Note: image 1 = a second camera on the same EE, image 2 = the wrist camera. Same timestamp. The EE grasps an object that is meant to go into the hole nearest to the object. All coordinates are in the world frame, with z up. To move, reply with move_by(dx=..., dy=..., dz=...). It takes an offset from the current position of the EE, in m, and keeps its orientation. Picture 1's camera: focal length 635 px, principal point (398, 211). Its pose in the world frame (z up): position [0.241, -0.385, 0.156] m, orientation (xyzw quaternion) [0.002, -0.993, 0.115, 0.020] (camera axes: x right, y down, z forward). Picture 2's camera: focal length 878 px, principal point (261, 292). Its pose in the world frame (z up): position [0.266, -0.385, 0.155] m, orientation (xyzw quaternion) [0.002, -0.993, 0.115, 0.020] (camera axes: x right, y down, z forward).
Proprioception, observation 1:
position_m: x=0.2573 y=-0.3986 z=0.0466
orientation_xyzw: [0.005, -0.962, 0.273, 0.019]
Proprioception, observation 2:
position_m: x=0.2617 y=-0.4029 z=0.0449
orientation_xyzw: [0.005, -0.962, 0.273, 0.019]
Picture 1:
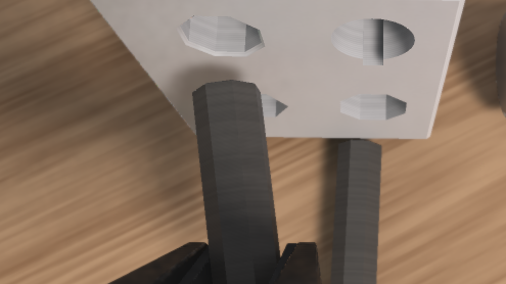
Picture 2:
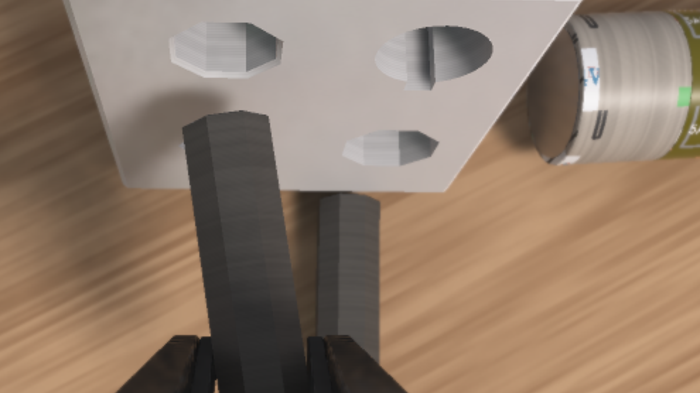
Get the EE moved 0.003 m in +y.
move_by(dx=0.0000, dy=0.0030, dz=0.0000)

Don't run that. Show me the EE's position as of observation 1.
x=0.2573 y=-0.3986 z=0.0466
